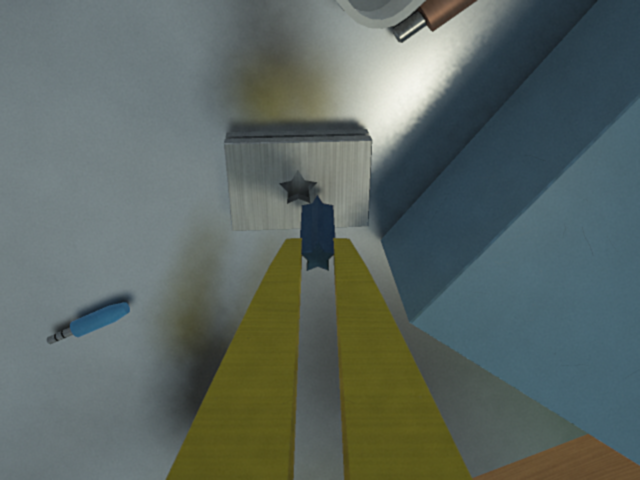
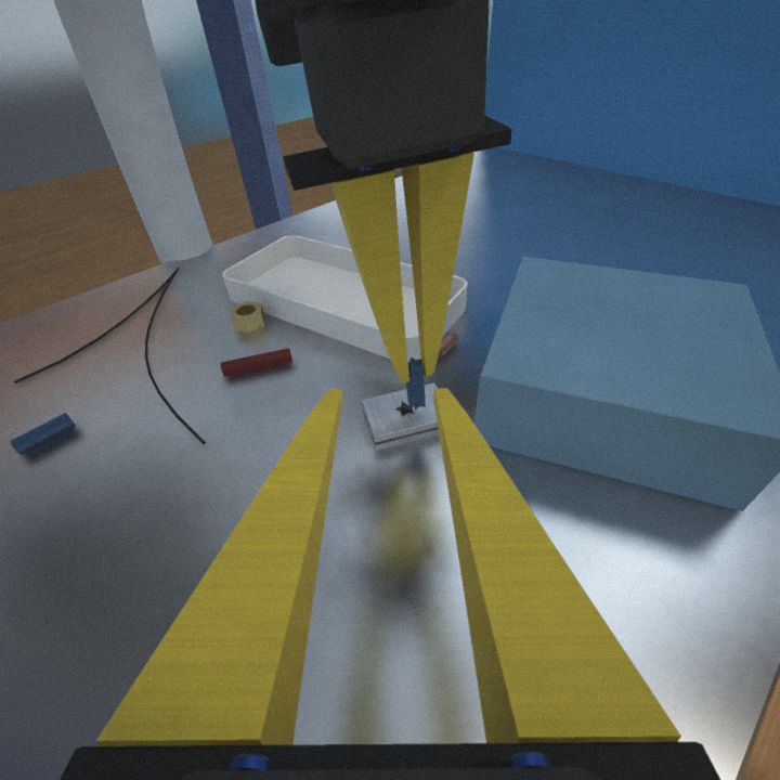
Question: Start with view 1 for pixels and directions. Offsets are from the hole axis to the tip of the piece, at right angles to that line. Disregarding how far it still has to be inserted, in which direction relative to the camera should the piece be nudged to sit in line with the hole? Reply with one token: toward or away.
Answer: toward

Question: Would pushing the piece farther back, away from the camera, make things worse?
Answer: Yes

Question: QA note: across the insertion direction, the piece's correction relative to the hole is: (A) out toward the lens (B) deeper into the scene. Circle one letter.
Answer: A

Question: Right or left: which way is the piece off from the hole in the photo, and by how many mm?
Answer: Right, 6.0 mm

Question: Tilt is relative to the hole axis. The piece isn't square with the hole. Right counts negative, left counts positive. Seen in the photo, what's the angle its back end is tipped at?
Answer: 4°

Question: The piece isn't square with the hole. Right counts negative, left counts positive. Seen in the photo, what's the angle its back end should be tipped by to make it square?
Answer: -4°

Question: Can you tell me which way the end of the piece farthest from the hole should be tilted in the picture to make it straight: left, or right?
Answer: Right
